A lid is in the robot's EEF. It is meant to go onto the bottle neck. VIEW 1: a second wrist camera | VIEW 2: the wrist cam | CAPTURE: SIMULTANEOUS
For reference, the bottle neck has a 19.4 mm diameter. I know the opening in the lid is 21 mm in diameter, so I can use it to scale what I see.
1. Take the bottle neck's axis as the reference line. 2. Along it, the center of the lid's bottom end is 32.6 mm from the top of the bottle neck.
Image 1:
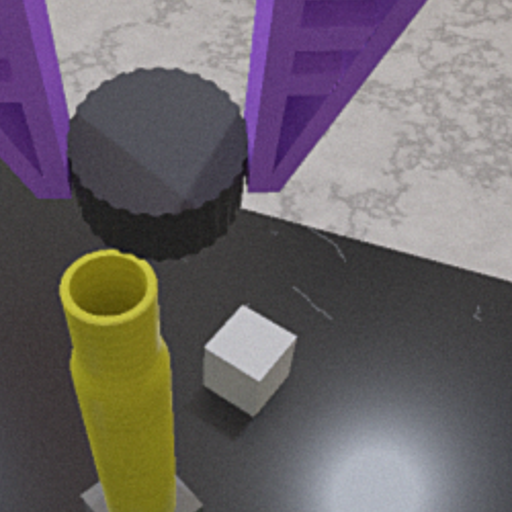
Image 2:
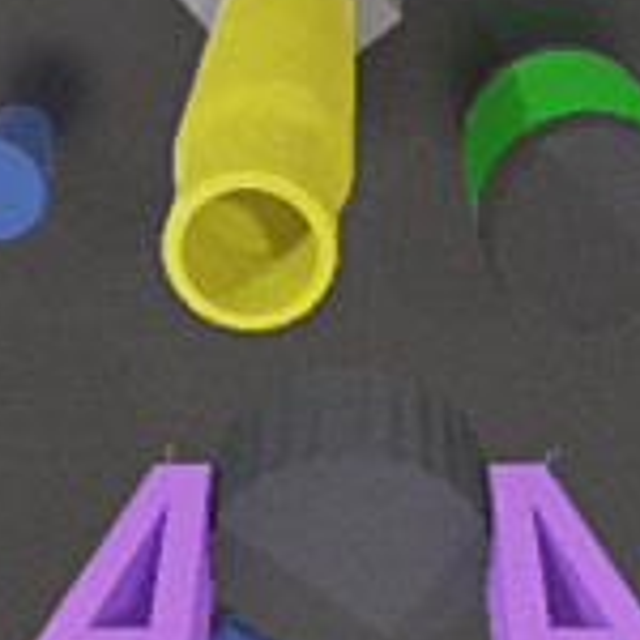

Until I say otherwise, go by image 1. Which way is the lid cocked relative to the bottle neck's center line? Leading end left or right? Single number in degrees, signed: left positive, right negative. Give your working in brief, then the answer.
Leading end at [160, 189]
10 mm back along its center line: [157, 145]
If it were straight, that would be at [157, 136]
The difference has a component of 0.8 px left
At about 6.99 px/mm, that's 0.8 / 6.99 = 0.1 mm
Its rear end leans asin(0.1 / 10) = 1° that way, so its leading end points right
So: -1
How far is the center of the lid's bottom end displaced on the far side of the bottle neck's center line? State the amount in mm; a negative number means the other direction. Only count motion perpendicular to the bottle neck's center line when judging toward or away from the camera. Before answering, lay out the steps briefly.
Image 1: leading end at [160, 189], bottle neck at [108, 285]
Image 2: leading end at [349, 472], bottle neck at [249, 253]
Let g be the gap along the axis, d the offset away from image 1's camera, and s the offset to the right in image 1
s ≈ 10.7 mm
In image 1 it looks 13.4 mm out along the axis: 0.65 g + 0.76 d - 0.04 s = 13.4
In image 2 it looks 19.2 mm out along the axis: 0.41 g - 0.88 d - 0.23 s = 19.2
Solving: g = 32.4 mm, d = -9.5 mm
So: -9.5
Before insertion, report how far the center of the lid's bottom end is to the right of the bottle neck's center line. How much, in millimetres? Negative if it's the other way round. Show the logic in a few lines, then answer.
Leading end at [160, 189], bottle neck at [108, 285]
Gap along the axis ≈ 32.6 mm
Pushed straight on, it lands at [166, 317]
Its miss has a component of 54.4 px right
Scale that way ≈ 5.07 px/mm
Offset = 54.4 / 5.07 = 10.7 mm
So: 10.7
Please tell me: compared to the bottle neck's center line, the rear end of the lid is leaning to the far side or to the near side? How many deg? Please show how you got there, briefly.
If it were straight, the lid would be seen about 47° from end-on
It's seen about 37° from end-on
Its rear end leans 47 - 37 = 10° to the near side, so its leading end points to the far side
So: near side, 10°
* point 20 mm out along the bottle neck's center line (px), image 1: [97, 211]
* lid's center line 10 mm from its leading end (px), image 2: [349, 547]
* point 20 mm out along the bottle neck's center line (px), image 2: [236, 333]
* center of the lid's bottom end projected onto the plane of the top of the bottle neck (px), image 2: [350, 320]
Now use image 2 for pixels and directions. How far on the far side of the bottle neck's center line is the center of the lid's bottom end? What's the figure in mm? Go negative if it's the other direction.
7.5
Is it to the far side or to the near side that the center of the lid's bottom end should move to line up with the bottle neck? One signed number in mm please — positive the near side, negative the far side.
7.5
